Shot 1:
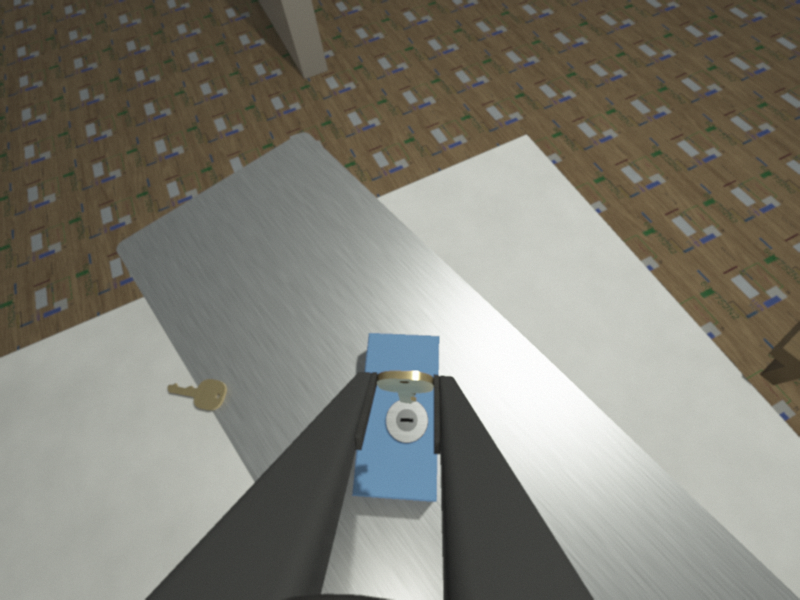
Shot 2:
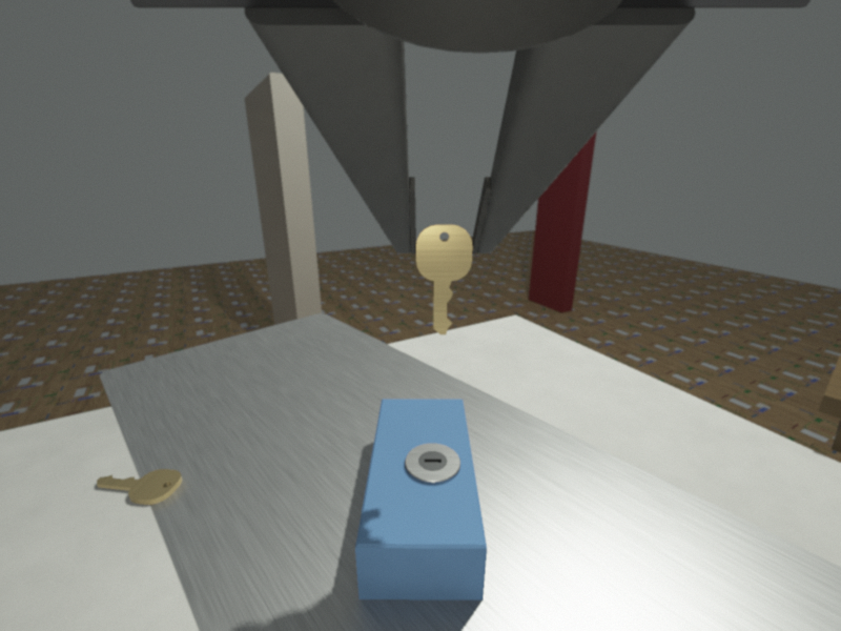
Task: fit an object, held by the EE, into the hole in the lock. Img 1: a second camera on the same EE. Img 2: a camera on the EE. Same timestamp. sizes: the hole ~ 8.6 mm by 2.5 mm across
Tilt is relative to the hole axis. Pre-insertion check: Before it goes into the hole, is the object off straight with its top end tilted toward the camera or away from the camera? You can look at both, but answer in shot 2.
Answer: Its top end is tilted 2° away from the camera.
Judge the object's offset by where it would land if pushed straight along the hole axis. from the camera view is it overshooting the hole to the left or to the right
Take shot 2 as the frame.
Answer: to the right
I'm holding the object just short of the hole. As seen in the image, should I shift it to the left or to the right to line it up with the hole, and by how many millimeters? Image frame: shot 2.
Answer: To the left, 3.8 mm
